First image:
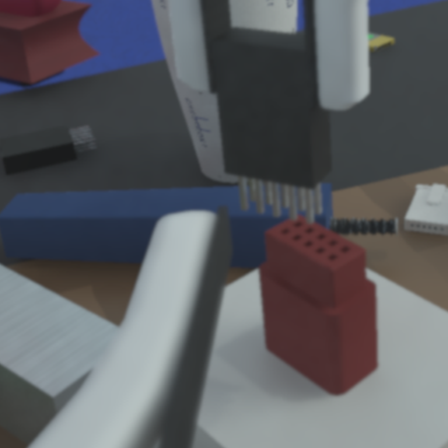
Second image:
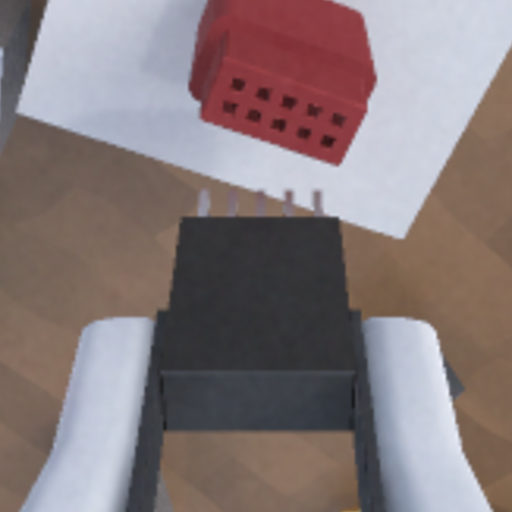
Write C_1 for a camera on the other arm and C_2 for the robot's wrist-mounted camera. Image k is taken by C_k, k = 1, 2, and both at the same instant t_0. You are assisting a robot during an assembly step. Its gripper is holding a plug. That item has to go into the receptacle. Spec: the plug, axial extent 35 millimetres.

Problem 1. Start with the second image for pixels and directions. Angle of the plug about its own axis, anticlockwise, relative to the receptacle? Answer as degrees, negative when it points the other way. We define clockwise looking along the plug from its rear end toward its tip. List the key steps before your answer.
Across its tip, its midline runs from [201, 205] to [320, 205]
Matched to the receptacle, that would run from [204, 187] to [316, 223]
So it's rolled about 21° anticlockwise
Final answer: 21

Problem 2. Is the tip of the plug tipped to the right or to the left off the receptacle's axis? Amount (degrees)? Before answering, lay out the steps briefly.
Tip at [260, 205]
30 mm back along its center line: [258, 368]
If it were straight, that would be at [258, 368]
The difference has a component of 0.0 px to the right
At about 10.01 px/mm, that's 0.0 / 10.01 = 0.0 mm
Its rear end leans asin(0.0 / 30) = 0° that way
Final answer: 0 degrees

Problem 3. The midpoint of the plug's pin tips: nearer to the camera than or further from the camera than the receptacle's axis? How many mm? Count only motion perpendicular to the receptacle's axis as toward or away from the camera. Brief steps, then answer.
The second image: tip at [260, 205], receptacle at [283, 114]
The first image: tip at [281, 210], receptacle at [314, 239]
Let g be the gap along the axis, d the offset away from the second image's camera, and s the offset to the right in the second image
s ≈ -2.9 mm
In the second image it looks 11.4 mm out along the axis: 0.46 g + 0.89 d + 0.02 s = 11.4
In the first image it looks 5.9 mm out along the axis: 0.84 g - 0.49 d - 0.25 s = 5.9
Solving: g = 10.5 mm, d = 7.4 mm
Final answer: further, 7.4 mm
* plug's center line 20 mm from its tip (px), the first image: [274, 115]
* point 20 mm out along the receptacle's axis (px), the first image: [309, 151]
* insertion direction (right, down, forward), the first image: [0.02, 0.92, 0.39]
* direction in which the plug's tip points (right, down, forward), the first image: [0.02, 0.92, 0.39]
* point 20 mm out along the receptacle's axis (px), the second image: [285, 196]
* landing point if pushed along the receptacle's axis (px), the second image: [261, 163]
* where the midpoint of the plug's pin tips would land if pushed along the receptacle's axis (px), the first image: [284, 256]

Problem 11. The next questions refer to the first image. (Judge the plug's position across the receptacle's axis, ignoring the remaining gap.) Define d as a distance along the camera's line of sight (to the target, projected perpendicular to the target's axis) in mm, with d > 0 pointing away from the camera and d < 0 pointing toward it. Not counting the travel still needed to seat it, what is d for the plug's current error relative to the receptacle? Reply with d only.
-5.2

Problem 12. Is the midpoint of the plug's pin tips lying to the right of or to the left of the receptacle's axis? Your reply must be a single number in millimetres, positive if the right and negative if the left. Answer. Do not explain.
-6.1

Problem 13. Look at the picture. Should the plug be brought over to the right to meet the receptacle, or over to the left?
right
